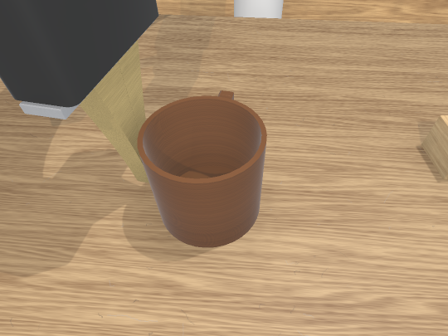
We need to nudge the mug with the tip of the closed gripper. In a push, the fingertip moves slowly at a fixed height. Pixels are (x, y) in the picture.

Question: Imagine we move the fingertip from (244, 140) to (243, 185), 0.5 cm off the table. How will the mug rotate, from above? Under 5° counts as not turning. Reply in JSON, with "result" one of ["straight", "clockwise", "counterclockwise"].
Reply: {"result": "clockwise"}
